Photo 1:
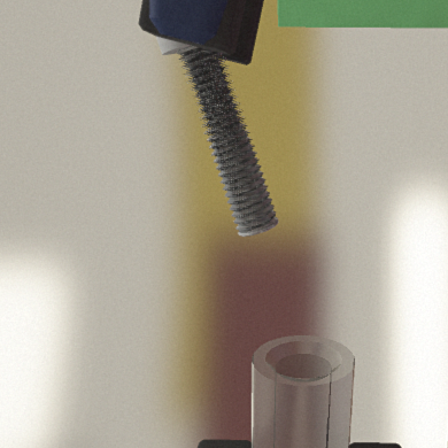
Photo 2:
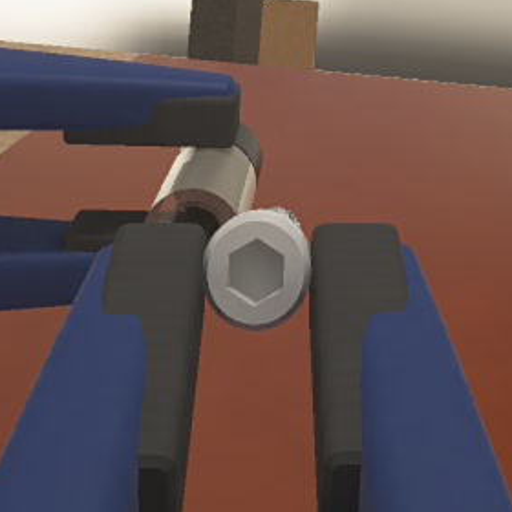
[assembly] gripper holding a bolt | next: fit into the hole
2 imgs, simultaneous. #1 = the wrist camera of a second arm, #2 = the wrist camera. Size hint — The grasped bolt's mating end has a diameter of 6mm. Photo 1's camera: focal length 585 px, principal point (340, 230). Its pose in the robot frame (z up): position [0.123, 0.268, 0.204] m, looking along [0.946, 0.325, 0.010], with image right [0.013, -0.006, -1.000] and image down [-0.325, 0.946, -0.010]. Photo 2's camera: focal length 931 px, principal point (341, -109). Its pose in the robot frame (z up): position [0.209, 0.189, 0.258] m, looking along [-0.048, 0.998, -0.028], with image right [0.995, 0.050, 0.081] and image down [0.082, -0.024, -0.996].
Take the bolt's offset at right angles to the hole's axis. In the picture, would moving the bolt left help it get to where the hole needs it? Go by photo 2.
Yes

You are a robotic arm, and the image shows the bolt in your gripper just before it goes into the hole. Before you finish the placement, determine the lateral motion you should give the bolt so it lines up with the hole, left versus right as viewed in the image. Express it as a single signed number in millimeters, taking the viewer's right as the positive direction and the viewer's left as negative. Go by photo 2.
-10 mm

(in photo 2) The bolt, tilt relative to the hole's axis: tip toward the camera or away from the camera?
away

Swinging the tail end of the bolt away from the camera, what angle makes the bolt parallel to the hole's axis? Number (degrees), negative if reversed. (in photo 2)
+18

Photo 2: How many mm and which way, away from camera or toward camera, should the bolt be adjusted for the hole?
9 mm away from the camera.

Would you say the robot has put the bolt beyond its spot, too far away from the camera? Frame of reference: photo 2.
No
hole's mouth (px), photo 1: (303, 358)
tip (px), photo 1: (259, 228)
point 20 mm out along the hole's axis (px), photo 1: (309, 204)
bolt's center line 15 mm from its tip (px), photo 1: (224, 123)
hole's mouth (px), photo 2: (192, 237)
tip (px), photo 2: (275, 234)
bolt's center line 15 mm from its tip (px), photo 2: (266, 250)
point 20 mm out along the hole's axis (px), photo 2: (162, 319)
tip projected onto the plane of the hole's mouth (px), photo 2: (283, 188)
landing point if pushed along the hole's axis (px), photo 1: (258, 318)

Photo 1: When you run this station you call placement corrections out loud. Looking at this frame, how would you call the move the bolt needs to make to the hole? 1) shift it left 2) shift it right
2

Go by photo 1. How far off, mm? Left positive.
6 mm
